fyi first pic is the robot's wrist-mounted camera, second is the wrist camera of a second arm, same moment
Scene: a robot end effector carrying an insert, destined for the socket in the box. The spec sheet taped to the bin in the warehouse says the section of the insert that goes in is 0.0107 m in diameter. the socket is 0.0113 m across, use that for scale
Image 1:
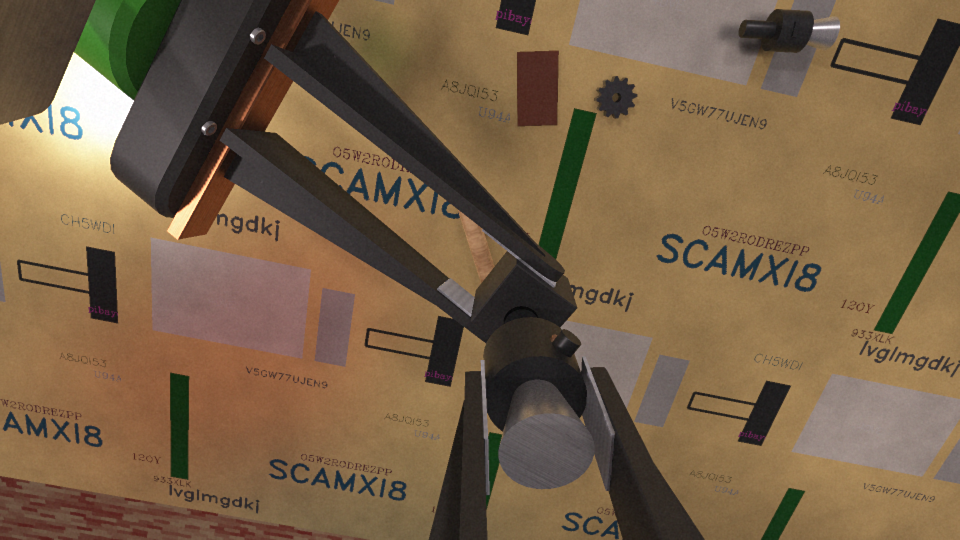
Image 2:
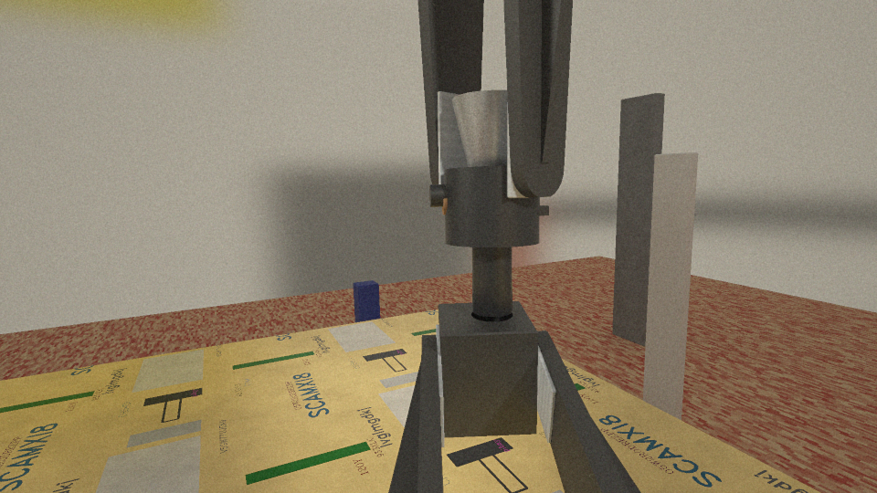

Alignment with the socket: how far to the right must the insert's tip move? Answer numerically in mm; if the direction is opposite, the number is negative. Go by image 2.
-0.1
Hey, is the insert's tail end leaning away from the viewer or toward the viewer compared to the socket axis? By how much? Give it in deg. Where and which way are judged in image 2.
6.0 deg away
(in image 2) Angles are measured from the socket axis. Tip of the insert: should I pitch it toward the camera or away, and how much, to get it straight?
Away, 6.0°
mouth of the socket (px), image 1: [521, 322]
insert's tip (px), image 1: [521, 323]
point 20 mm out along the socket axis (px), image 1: [522, 352]
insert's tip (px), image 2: [492, 312]
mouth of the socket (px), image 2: [492, 314]
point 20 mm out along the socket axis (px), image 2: [491, 242]
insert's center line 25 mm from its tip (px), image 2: [491, 219]
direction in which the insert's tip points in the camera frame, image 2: [0.02, 0.99, 0.10]
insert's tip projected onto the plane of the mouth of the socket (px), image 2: [492, 314]
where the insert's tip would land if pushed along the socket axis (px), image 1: [521, 323]
